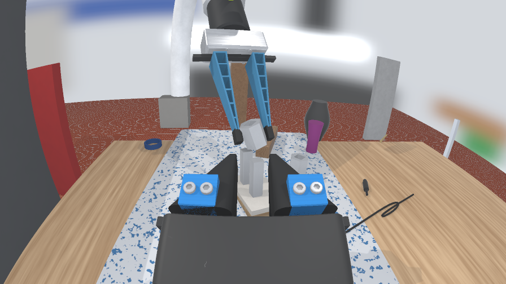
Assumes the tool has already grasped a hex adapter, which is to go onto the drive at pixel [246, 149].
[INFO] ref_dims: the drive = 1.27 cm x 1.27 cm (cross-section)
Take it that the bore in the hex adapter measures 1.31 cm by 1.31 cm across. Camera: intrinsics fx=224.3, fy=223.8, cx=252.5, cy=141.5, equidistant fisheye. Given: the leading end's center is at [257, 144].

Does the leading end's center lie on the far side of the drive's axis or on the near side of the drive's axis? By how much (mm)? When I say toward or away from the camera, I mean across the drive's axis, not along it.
Hard to tell from this view: probably between 0 mm and 14 mm to the far side. I'd look again from closer, or from another side.
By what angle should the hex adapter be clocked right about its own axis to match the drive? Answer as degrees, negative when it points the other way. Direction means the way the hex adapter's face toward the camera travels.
-31
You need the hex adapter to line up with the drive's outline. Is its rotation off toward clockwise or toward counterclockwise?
It's off toward counterclockwise.
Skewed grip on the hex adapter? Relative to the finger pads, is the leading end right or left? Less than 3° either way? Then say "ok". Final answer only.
Right
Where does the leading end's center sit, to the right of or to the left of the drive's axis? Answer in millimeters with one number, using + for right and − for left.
14
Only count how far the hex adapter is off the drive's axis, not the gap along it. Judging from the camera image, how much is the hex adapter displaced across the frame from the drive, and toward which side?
14 mm toward the right
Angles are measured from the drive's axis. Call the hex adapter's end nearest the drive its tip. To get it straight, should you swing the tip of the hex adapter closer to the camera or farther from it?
closer
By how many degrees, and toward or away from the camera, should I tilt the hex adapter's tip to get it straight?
7 degrees, toward the camera.
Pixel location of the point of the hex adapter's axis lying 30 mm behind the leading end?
[249, 123]
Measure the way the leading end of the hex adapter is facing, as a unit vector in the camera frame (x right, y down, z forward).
[0.31, 0.85, 0.43]
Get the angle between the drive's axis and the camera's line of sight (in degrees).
68°
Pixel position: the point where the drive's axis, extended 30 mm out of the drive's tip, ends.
[246, 126]
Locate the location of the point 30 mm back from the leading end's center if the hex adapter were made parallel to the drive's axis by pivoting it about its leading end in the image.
[258, 121]
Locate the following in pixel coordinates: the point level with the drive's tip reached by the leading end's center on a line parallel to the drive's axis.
[257, 148]
